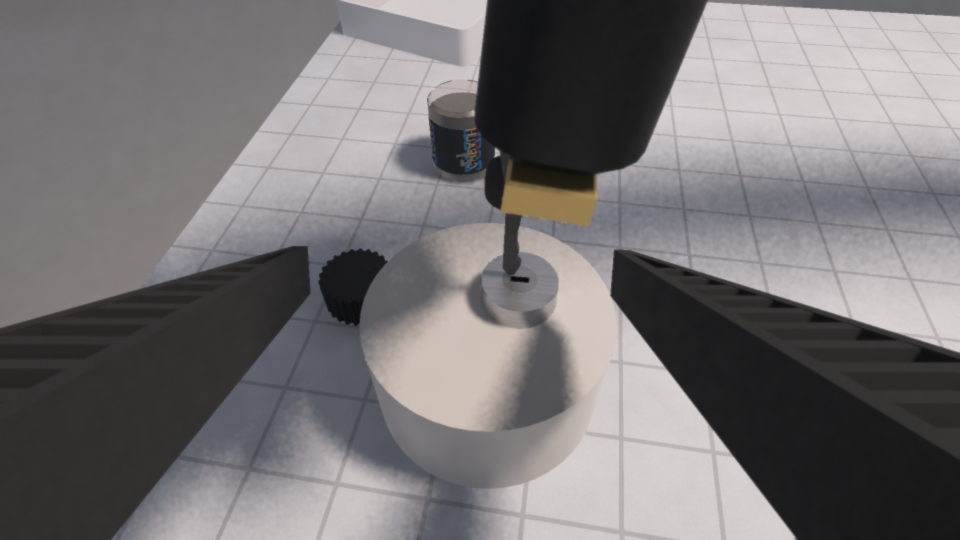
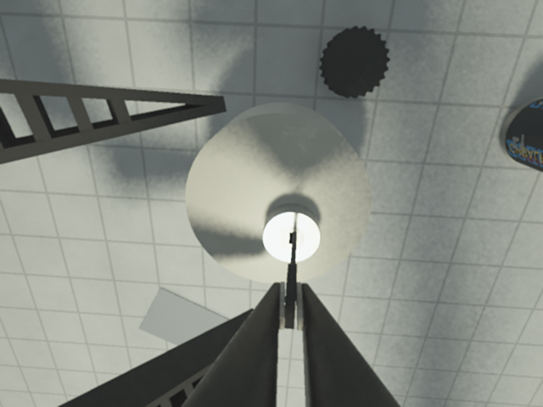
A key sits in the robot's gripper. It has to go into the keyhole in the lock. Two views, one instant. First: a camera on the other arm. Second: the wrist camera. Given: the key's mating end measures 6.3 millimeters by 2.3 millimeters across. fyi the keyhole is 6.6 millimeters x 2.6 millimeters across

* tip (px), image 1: [511, 272]
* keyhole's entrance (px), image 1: [519, 279]
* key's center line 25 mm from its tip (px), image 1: [515, 222]
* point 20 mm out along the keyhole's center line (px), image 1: [522, 238]
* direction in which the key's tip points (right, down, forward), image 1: [0.00, 0.62, 0.79]
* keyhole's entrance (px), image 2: [291, 238]
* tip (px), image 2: [294, 234]
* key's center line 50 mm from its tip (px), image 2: [289, 315]
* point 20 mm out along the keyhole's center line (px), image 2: [291, 262]
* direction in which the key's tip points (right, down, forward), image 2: [0.10, -0.41, 0.91]
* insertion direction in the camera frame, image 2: [0.05, -0.40, 0.92]
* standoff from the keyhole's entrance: 2 mm
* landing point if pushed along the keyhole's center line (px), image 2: [294, 232]
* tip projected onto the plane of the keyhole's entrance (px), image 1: [511, 275]
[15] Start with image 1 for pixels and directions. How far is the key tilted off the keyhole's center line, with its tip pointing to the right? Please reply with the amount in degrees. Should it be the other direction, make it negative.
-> -1
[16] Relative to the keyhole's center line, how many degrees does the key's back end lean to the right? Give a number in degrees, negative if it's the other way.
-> +1
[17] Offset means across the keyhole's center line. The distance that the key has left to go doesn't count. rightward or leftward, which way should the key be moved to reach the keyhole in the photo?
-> rightward
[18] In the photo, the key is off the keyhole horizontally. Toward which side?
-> The left side
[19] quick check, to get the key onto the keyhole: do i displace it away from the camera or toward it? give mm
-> toward the camera, 2 mm
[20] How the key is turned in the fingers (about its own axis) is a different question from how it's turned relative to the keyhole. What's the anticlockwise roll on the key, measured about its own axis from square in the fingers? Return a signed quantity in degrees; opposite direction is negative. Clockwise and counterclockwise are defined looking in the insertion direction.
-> 0
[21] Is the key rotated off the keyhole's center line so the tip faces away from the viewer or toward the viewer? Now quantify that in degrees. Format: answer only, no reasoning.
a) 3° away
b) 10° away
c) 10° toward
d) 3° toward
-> a
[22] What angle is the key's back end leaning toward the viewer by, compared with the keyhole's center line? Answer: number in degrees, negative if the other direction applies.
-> +3
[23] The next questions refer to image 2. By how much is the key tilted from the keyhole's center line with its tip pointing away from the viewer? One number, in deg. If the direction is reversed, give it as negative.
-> -1
